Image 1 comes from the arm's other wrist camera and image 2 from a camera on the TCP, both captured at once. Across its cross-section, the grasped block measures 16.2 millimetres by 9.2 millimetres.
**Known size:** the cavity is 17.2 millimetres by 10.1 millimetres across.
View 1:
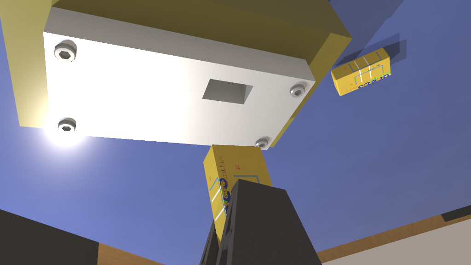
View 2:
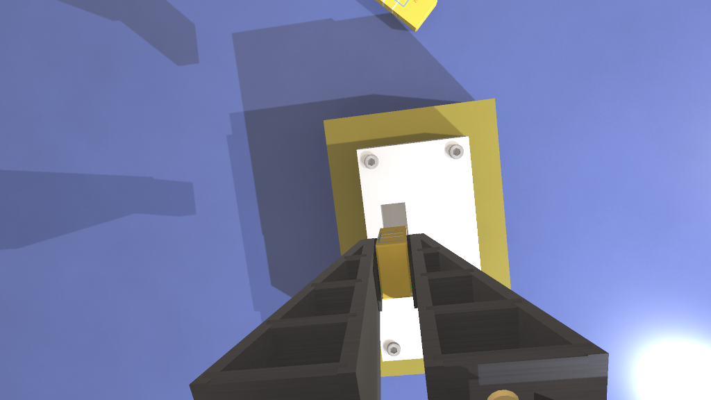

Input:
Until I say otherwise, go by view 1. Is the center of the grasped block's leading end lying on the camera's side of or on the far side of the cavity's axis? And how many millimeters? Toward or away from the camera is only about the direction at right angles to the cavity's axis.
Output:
camera's side, 1.7 mm

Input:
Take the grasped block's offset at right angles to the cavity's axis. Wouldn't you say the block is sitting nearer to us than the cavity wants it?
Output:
Yes

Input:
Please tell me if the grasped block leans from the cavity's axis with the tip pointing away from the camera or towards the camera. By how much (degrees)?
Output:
towards, 1 degree

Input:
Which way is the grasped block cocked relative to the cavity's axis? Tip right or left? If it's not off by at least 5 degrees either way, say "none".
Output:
none

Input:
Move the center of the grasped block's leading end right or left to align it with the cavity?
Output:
right

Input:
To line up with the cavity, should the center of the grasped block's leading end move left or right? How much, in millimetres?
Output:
right, 3.2 mm

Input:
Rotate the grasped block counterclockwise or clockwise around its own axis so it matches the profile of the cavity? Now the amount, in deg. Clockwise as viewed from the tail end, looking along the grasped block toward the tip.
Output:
0 degrees

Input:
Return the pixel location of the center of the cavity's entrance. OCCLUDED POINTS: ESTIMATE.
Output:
(227, 92)

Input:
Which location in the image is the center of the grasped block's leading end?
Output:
(231, 153)

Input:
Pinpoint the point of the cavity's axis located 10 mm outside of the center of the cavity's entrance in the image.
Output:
(232, 112)

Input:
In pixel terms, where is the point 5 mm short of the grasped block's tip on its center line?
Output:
(234, 166)

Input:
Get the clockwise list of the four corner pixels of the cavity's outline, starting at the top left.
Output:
(209, 78), (253, 85), (243, 104), (202, 98)

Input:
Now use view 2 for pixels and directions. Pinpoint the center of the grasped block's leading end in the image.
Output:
(395, 248)

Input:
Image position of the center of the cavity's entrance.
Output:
(395, 223)

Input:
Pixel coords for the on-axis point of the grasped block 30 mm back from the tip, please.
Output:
(394, 269)

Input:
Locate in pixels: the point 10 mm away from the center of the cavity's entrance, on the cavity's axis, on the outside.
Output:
(394, 228)

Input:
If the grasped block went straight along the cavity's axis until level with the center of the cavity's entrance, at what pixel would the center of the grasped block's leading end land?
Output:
(395, 232)

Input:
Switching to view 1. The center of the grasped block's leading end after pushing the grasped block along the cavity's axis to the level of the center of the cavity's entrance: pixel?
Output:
(218, 90)

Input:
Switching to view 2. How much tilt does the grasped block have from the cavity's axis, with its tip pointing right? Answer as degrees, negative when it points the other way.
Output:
0
